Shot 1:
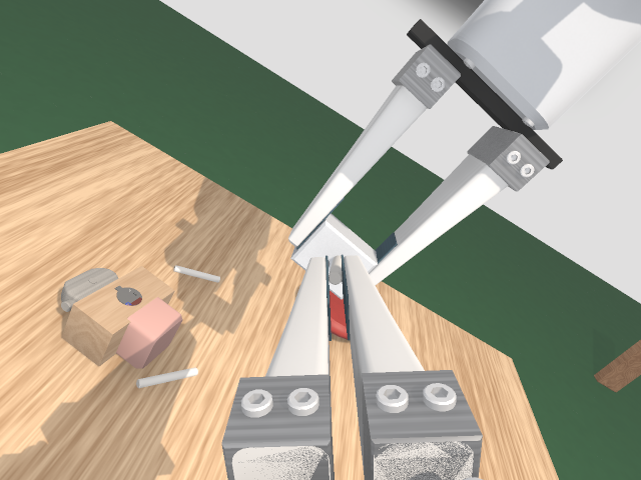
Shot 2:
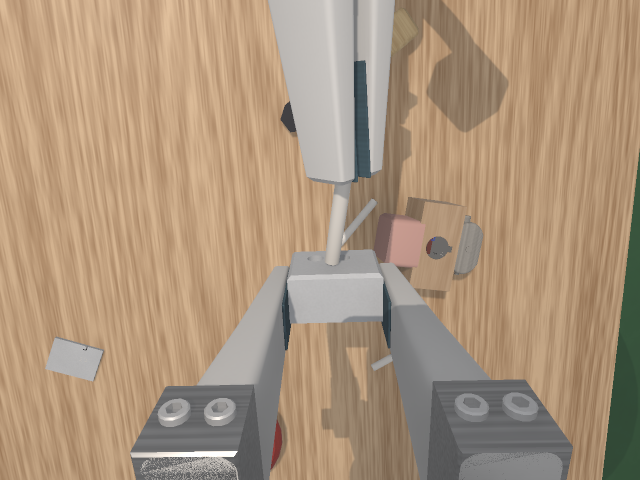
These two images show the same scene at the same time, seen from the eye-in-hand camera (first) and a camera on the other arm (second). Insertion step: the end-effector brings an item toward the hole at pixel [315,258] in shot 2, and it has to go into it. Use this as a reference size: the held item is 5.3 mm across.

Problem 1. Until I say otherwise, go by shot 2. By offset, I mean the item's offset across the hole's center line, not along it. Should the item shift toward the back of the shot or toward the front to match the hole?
Toward the back
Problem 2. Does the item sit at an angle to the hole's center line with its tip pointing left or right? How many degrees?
left, 8°
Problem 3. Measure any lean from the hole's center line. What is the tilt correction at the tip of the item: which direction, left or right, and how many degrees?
Right, 8°
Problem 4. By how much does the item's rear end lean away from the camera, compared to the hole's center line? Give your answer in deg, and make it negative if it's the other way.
-10
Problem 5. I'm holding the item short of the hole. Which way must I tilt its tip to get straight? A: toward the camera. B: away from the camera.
A
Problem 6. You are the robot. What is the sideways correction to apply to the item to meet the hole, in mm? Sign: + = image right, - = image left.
-5.9 mm
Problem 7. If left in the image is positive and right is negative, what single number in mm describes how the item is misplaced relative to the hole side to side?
-5.9 mm
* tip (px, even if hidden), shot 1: (338, 260)
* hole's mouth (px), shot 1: (339, 276)
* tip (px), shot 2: (331, 262)
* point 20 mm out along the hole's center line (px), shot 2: (313, 207)
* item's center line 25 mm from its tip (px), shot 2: (340, 199)
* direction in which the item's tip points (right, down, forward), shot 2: [-0.10, 0.87, 0.48]
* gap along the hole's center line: 0.6 mm
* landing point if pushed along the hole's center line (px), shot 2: (331, 264)
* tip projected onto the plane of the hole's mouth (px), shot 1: (338, 260)
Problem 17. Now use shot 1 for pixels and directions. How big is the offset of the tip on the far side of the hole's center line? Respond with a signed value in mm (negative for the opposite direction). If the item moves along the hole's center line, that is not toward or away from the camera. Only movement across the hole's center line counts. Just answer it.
-8.6
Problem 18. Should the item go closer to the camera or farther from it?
Farther
